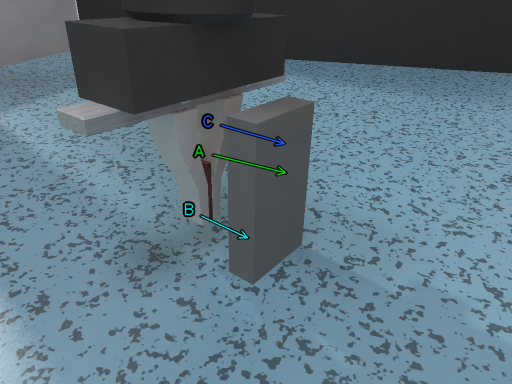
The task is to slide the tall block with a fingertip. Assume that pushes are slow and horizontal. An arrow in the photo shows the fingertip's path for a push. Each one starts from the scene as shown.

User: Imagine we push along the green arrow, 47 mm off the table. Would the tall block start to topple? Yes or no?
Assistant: Yes

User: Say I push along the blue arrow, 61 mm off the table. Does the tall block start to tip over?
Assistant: Yes
